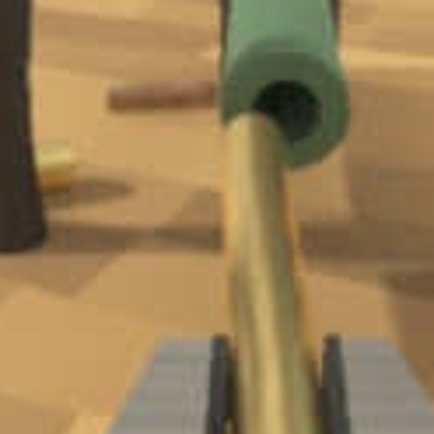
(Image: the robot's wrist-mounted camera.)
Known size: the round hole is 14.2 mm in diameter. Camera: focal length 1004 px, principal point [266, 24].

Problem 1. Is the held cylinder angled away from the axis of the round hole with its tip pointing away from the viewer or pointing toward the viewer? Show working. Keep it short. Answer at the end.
If it were straight, the held cylinder would be seen about 25° from end-on
It's seen about 27° from end-on
Its back end leans 27 - 25 = 2° away from the viewer, so its tip points toward the viewer
Answer: toward
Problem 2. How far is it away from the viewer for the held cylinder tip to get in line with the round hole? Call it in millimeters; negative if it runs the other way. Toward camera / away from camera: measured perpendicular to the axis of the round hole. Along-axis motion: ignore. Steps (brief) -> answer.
Tip at [252, 141], round hole at [285, 112]
Gap along the axis ≈ 11.9 mm
Pushed straight in, it lands at [253, 116]
Its miss has a component of 3.6 px away from the viewer
Scale that way ≈ 4.61 px/mm
Offset = 3.6 / 4.61 = 0.8 mm
Answer: -0.8
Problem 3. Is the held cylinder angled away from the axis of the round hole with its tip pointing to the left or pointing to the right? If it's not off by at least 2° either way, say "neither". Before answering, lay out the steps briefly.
Tip at [252, 141]
50 mm back along its center line: [266, 300]
If it were straight, that would be at [249, 289]
The difference has a component of 16.6 px to the right
At about 7.04 px/mm, that's 16.6 / 7.04 = 2.4 mm
Its back end leans asin(2.4 / 50) = 3° that way, so its tip points to the left
Answer: left
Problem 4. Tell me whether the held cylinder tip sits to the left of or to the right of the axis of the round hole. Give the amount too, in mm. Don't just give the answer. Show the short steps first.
Tip at [252, 141], round hole at [285, 112]
Gap along the axis ≈ 11.9 mm
Pushed straight in, it lands at [253, 116]
Its miss has a component of 32.7 px to the left
Scale that way ≈ 4.99 px/mm
Offset = 32.7 / 4.99 = 6.6 mm
Answer: left, 6.6 mm
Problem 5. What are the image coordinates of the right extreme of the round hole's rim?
[321, 112]
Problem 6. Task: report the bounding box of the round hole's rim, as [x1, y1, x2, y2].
[250, 80, 321, 144]
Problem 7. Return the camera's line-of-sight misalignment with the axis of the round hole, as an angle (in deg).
23°
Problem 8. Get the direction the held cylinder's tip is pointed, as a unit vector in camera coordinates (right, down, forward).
[-0.05, -0.34, 0.94]
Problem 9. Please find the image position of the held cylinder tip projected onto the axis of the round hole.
[287, 137]
